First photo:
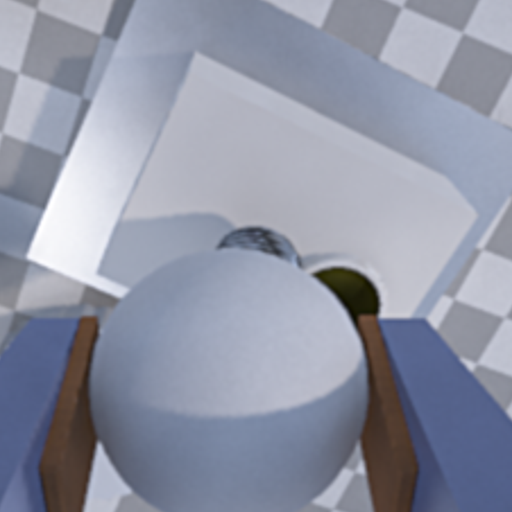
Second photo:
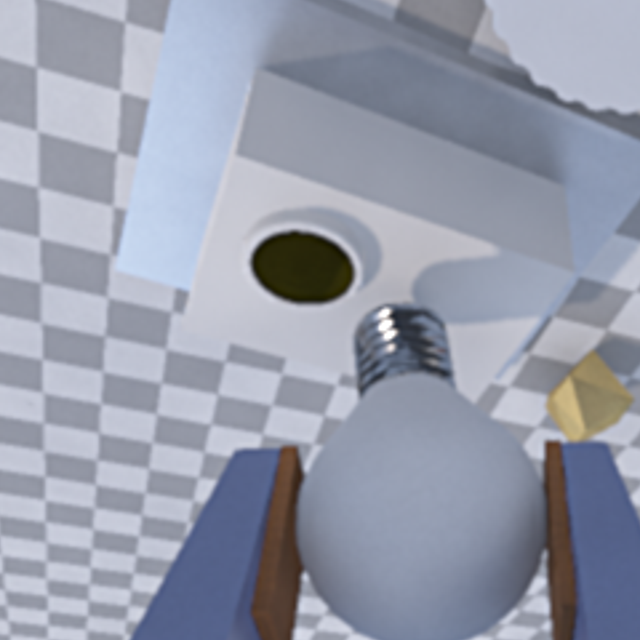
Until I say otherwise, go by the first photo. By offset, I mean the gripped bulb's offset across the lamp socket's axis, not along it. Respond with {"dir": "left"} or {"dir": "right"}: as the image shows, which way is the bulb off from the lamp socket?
{"dir": "left"}
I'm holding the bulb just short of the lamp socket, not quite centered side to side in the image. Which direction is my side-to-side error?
Leftward.
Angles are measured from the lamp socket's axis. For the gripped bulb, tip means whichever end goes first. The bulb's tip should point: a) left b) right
a
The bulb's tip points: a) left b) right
b
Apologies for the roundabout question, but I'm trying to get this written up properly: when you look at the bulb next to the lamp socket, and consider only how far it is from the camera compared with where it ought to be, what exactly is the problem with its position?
It's too close to the camera
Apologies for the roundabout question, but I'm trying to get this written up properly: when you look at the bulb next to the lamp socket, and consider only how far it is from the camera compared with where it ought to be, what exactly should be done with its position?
Move it farther from the camera
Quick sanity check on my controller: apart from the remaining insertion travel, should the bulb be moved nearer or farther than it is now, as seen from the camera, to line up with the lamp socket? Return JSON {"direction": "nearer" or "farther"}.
{"direction": "farther"}
